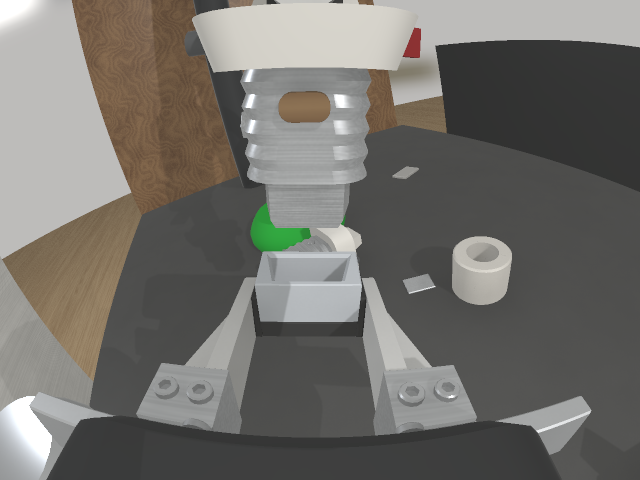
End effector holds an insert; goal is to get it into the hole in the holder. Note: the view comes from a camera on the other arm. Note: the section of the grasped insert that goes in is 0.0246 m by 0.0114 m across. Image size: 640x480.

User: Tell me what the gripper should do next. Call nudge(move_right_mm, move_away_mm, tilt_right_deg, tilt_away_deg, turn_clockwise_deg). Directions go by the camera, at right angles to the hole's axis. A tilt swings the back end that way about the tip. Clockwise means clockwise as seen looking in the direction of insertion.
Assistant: nudge(0.2, 0.0, 0, 0, 0)
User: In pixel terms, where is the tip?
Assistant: [307, 219]
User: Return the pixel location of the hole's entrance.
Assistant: [308, 266]
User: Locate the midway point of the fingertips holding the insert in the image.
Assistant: [304, 16]
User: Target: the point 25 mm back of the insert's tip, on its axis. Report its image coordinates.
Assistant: [306, 132]
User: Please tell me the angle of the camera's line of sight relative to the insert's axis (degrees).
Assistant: 62°
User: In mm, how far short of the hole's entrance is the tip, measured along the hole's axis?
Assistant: 16.9 mm
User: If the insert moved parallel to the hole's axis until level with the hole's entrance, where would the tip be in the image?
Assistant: [308, 266]
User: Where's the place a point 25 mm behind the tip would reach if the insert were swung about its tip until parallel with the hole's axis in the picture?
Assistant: [306, 132]
